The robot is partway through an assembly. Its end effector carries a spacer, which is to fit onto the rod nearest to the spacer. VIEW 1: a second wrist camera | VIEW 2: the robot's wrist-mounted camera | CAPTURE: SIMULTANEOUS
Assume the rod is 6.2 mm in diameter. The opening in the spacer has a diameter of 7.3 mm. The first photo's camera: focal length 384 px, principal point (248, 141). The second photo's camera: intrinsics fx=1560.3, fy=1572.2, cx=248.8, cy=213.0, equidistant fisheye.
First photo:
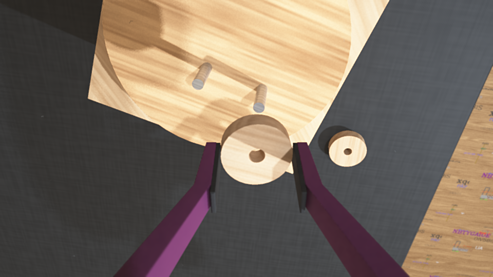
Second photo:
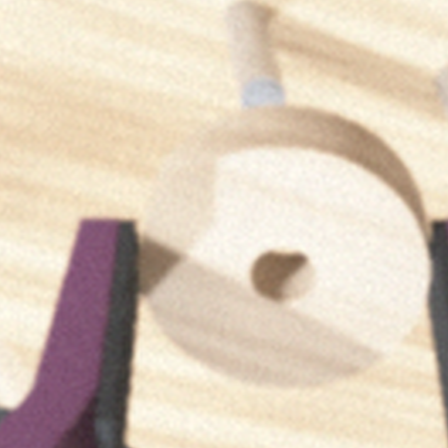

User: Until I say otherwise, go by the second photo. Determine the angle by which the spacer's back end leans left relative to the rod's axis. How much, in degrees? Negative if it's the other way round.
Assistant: 9.1
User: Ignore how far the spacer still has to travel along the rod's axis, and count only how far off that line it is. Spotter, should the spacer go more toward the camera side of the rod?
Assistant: No
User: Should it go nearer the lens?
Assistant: No
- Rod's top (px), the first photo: (258, 107)
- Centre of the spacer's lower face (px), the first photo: (255, 144)
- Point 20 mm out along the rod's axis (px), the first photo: (255, 126)
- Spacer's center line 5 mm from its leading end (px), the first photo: (256, 150)
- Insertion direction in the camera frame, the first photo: [0.10, -0.52, 0.84]
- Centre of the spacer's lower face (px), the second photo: (286, 226)
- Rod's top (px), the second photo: (263, 98)
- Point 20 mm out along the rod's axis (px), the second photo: (281, 178)
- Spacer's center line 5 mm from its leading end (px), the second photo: (284, 251)
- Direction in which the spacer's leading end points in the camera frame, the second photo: [0.06, -0.54, 0.84]
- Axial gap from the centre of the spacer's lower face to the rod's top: 33.1 mm
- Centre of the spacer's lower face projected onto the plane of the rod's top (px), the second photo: (254, 86)
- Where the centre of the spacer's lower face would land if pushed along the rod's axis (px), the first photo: (260, 111)
